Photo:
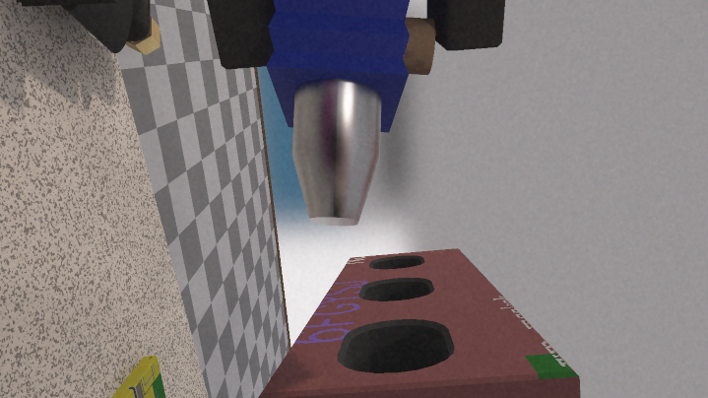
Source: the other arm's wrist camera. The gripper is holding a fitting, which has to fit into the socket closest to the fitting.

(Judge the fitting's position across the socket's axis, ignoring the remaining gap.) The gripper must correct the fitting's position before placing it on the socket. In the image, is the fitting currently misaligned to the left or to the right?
To the left
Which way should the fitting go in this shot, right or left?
It should go right.
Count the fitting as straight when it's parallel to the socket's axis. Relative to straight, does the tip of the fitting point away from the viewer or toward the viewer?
toward
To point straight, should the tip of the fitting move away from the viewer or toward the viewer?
away
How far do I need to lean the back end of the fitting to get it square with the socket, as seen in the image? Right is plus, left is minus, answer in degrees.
-7°
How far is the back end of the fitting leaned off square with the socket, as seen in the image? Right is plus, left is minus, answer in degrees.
7°
